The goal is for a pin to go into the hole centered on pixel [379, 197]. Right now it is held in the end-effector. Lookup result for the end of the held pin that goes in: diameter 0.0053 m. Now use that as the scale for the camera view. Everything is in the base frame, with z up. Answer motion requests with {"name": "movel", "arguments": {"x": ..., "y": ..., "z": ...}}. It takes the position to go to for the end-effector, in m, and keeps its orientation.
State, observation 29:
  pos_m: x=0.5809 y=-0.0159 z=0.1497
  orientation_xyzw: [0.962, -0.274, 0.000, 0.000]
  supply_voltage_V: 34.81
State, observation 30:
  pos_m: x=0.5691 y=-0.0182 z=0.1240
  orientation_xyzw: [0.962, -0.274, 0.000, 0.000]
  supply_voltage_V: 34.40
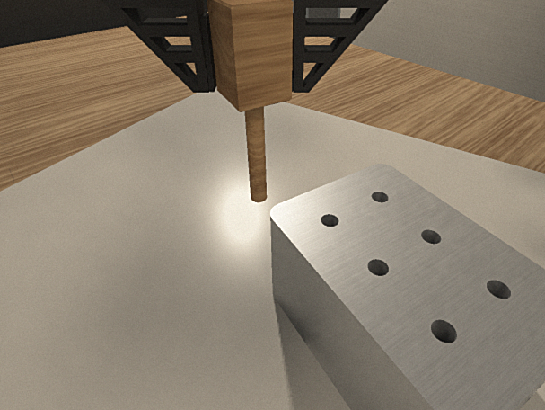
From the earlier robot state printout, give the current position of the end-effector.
x=0.5691 y=-0.0182 z=0.1240

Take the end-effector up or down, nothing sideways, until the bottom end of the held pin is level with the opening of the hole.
{"name": "movel", "arguments": {"x": 0.5691, "y": -0.0182, "z": 0.1175}}
